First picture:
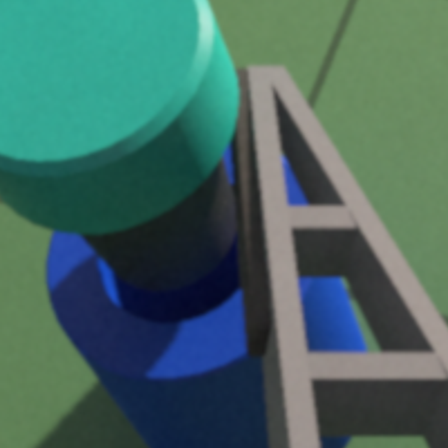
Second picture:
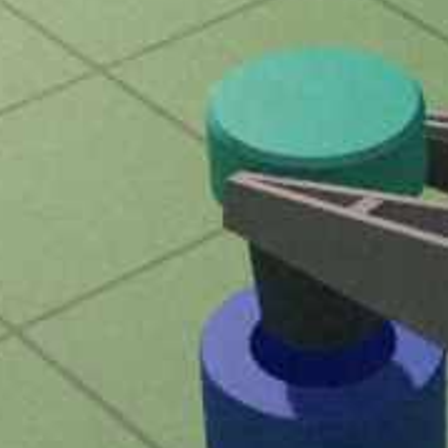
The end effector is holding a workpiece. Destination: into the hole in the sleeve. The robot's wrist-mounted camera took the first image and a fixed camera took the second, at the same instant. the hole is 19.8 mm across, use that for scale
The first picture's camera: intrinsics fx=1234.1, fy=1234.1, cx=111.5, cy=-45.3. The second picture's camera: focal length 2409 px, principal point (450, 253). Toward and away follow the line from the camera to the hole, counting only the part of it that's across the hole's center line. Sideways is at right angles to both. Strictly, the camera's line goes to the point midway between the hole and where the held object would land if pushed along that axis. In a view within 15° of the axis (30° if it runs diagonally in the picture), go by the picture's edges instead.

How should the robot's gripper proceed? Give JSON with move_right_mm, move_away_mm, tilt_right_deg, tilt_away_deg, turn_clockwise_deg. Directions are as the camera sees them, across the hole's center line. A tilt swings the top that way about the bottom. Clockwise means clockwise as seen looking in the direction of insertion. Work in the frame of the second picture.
{"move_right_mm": -0.1, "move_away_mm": 0.0, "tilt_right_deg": 0, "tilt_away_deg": 0, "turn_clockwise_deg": 0}
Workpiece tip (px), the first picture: (167, 224)
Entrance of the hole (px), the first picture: (177, 244)
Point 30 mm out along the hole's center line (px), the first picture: (97, 96)
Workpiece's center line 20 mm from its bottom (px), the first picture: (114, 126)
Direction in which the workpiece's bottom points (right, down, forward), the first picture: [0.30, 0.66, 0.69]
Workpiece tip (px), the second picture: (322, 313)
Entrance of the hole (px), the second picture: (323, 341)
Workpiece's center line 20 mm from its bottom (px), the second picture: (318, 189)
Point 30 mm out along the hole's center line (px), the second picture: (316, 154)
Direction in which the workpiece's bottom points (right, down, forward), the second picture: [0.00, 0.81, 0.59]
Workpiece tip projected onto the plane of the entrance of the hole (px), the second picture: (323, 340)
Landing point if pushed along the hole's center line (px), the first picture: (178, 244)
